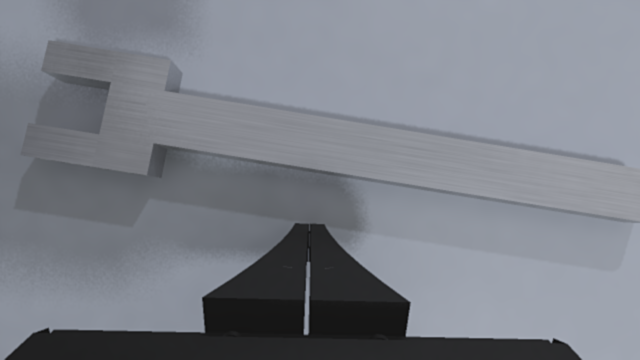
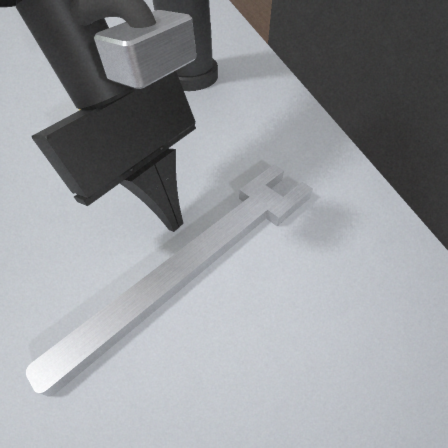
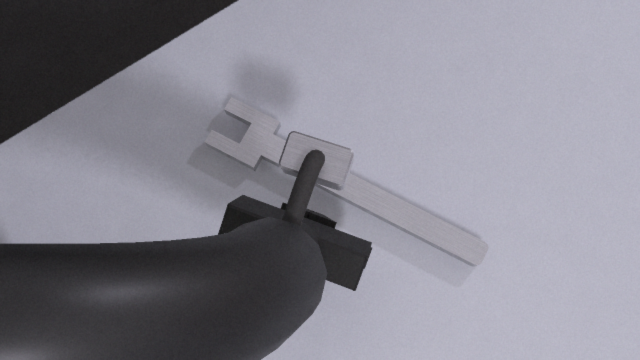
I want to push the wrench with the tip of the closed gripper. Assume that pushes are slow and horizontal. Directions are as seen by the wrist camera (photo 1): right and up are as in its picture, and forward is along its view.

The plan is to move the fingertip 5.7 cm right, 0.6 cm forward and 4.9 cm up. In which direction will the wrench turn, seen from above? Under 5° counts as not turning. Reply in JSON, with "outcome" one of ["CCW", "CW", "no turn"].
{"outcome": "CCW"}
